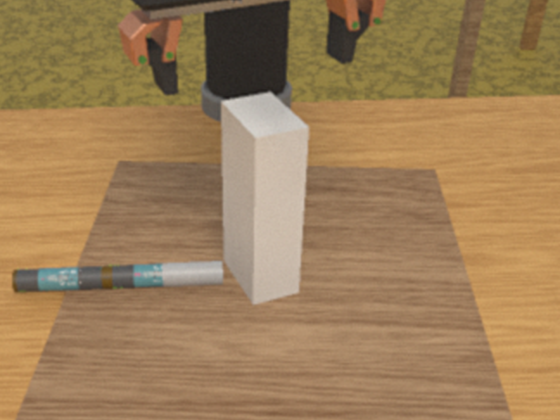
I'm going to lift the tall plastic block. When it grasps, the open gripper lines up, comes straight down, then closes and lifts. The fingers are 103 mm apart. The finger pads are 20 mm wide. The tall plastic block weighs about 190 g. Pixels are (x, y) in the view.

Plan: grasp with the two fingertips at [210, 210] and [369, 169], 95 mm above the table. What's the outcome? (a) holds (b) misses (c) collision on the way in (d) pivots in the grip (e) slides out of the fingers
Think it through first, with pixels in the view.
Way in: clear.
Between the pads: nothing. They close 6 mm to the side of it.
Answer: b
